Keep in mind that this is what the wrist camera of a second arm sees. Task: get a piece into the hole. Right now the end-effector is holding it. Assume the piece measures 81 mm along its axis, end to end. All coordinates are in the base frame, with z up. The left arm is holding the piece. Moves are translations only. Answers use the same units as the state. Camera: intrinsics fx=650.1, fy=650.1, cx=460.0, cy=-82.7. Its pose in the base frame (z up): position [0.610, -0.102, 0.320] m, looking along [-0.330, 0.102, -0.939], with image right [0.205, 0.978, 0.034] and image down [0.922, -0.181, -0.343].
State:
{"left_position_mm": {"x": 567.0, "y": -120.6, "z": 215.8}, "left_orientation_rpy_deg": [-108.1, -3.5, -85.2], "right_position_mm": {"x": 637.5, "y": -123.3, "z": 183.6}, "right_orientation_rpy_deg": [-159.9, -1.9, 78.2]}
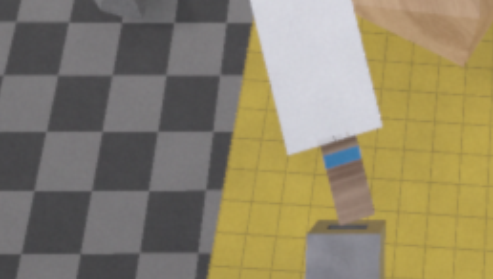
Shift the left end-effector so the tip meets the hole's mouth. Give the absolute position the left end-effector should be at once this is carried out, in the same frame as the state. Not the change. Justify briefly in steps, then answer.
Now at {"x": 567.0, "y": -120.6, "z": 215.8}
Move by {"x": 1.3, "y": -2.3, "z": -3.7}
x: 567.0 + 1.3 = 568.3
y: -120.6 - 2.3 = -122.9
z: 215.8 - 3.7 = 212.1
So: {"x": 568.3, "y": -122.9, "z": 212.1}
